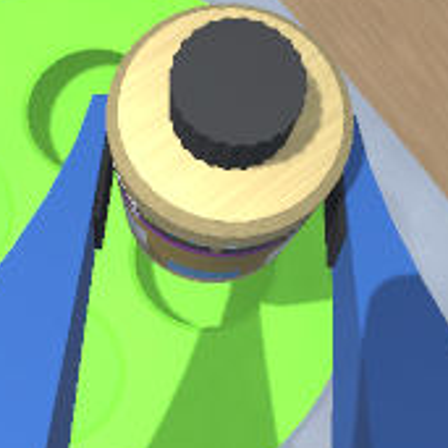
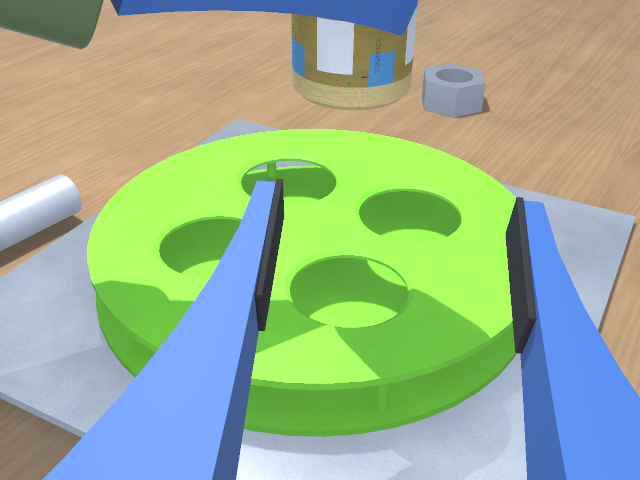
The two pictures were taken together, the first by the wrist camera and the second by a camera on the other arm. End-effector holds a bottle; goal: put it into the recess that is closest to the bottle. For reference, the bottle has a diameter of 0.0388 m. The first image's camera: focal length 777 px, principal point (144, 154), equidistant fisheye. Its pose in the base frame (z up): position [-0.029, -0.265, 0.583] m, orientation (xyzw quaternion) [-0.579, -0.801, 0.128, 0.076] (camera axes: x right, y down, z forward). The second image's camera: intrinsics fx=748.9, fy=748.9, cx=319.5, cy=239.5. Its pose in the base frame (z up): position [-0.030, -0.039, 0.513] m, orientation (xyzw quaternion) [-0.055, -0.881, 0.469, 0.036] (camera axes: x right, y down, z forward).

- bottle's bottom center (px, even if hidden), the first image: (211, 197)
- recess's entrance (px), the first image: (205, 255)
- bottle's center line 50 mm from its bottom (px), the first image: (229, 122)
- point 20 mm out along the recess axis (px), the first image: (209, 244)
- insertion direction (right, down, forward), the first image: [0.03, 0.29, 0.96]
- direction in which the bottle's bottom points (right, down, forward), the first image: [0.03, 0.29, 0.96]
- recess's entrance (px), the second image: (349, 285)
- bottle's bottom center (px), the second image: (351, 88)
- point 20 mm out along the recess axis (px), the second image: (350, 243)
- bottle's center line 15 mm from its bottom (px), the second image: (352, 44)
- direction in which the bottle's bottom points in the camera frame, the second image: [-0.01, 0.83, 0.56]
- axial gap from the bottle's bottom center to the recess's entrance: 80.1 mm
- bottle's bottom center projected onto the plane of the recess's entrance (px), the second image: (344, 282)
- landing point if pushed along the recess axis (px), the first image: (197, 257)
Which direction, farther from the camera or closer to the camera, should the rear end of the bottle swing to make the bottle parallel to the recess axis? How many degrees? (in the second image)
0°
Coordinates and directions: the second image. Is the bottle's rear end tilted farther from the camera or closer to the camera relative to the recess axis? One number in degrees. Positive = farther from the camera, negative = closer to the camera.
0
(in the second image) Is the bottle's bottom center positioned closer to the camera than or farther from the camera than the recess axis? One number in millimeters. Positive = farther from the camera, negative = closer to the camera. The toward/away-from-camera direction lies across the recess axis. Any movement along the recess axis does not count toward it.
2.1
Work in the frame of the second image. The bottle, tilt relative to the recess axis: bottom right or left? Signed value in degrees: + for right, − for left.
0
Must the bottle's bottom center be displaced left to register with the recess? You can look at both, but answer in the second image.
no
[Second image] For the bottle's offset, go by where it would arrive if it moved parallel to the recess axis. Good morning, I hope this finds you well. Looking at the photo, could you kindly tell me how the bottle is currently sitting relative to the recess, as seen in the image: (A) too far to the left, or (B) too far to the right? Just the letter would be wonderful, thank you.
A
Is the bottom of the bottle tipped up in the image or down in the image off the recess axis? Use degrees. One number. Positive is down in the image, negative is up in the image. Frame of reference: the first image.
0
